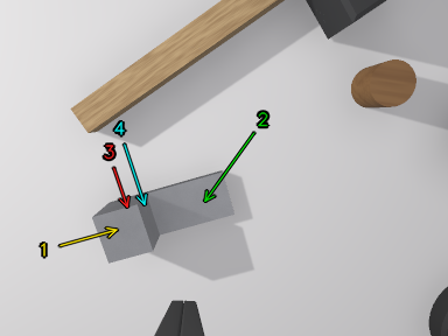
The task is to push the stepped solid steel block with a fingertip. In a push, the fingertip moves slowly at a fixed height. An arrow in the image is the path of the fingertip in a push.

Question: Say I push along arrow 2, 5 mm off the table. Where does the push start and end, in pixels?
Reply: From [254, 132] to [205, 201]

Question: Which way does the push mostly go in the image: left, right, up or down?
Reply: down

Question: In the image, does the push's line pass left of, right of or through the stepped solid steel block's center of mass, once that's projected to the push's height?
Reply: Right of it

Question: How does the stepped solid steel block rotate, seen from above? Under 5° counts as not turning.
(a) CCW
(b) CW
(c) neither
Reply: b
